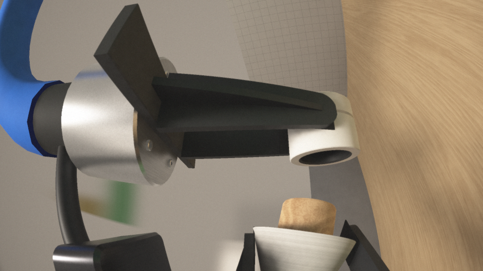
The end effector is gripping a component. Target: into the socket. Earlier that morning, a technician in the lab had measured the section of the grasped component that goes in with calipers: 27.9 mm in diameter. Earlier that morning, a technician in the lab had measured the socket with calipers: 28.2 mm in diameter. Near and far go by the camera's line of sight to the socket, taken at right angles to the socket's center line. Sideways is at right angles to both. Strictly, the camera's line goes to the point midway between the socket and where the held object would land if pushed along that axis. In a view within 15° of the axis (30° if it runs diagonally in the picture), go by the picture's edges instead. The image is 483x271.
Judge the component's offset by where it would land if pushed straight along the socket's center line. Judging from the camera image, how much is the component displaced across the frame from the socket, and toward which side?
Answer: 10.3 mm toward the left
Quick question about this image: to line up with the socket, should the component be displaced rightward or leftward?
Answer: It should be displaced rightward.
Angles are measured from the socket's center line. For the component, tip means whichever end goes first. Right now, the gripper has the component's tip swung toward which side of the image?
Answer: Right
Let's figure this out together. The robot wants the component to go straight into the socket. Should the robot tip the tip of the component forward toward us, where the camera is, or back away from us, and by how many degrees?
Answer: Forward toward us, 15 degrees.
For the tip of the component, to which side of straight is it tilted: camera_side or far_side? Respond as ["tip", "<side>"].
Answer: ["tip", "far_side"]
